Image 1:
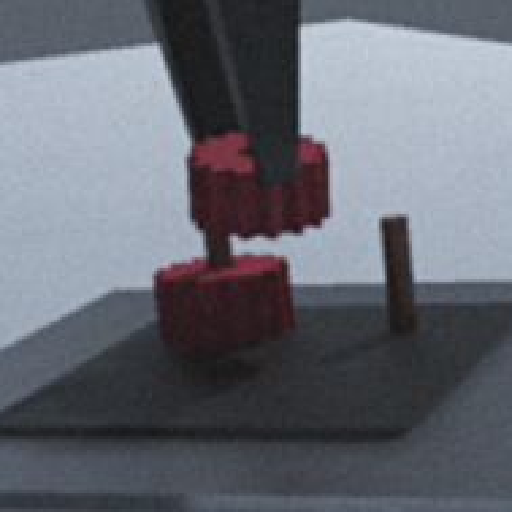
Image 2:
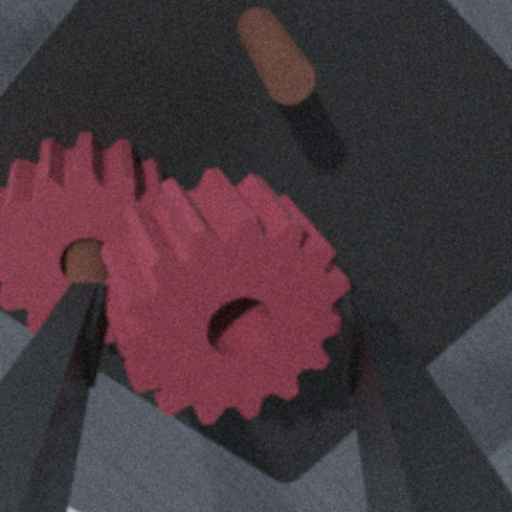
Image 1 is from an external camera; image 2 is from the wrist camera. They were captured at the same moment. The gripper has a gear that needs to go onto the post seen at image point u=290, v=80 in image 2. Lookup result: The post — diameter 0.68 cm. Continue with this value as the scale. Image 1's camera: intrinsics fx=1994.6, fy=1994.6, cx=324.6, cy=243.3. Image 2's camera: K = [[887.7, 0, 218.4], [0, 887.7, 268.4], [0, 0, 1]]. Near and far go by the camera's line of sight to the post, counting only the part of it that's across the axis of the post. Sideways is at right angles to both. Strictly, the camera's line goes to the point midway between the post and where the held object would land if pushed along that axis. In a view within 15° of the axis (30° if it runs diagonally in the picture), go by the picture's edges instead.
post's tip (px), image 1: (393, 217)
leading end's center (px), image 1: (260, 217)
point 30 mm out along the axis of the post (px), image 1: (380, 84)
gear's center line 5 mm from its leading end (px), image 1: (259, 196)
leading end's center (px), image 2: (204, 269)
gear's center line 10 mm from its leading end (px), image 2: (226, 305)
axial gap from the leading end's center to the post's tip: 2.9 mm
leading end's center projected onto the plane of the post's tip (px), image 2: (202, 260)
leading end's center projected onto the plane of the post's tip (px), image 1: (261, 229)

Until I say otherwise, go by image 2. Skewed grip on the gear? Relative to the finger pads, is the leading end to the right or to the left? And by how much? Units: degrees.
left, 18.6°

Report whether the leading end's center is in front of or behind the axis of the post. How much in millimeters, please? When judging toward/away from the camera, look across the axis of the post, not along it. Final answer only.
behind, 21.2 mm

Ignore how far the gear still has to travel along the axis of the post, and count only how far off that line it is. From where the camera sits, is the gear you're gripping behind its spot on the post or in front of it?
Behind

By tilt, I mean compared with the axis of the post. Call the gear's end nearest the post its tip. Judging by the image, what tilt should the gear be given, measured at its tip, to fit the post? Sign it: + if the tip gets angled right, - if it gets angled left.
9.4°

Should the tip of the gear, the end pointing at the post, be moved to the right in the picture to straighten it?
Yes

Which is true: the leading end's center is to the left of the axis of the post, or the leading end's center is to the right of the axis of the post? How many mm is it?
left, 20.9 mm

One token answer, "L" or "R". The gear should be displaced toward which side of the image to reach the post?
R

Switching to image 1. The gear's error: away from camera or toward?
Away from the camera.

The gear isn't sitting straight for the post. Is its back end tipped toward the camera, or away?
Toward

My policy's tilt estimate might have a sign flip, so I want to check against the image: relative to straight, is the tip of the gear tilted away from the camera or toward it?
The tip is tilted away from the camera.
